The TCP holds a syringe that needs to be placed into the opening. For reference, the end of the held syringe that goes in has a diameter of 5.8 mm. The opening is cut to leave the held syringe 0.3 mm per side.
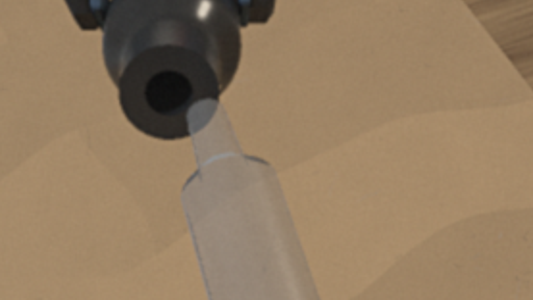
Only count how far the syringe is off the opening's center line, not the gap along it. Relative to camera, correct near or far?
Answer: Far

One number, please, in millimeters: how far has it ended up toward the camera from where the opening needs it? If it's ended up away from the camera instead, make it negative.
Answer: +2.2 mm

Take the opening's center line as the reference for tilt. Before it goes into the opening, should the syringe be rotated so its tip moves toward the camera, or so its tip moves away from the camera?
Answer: It should be rotated so its tip moves away from the camera.

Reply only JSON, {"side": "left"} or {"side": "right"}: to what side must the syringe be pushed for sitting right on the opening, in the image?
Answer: {"side": "left"}

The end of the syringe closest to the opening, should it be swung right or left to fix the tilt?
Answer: It should be swung right.
